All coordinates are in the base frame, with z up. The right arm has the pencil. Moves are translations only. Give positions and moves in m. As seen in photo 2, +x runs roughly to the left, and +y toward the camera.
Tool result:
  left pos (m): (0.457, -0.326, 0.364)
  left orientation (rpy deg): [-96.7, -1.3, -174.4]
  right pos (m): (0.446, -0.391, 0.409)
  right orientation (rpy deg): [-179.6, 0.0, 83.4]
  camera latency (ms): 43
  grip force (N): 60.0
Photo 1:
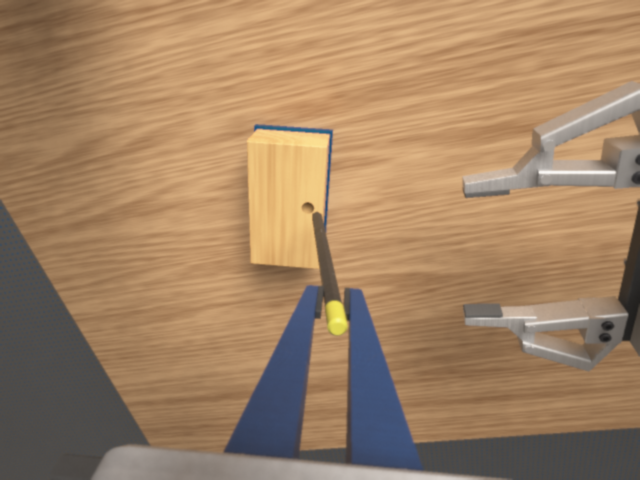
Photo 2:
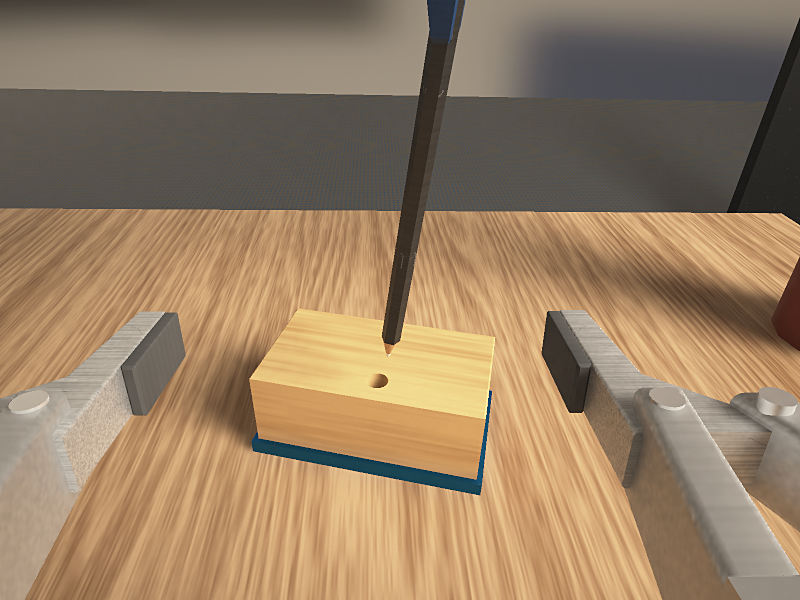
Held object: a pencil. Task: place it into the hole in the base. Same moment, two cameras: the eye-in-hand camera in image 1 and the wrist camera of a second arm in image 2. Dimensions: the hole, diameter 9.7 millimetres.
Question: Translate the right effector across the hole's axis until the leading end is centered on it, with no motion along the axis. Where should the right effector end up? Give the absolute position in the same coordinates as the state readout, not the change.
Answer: (0.451, -0.399, 0.409)
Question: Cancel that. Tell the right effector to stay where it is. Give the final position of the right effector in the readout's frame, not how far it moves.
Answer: (0.446, -0.391, 0.409)
